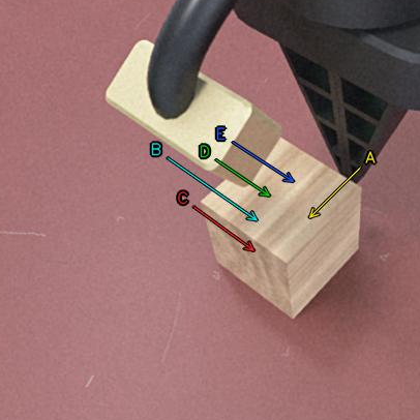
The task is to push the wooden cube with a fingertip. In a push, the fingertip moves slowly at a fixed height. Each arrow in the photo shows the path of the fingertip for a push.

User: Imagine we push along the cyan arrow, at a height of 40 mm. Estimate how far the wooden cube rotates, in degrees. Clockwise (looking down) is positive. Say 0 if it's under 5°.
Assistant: -18
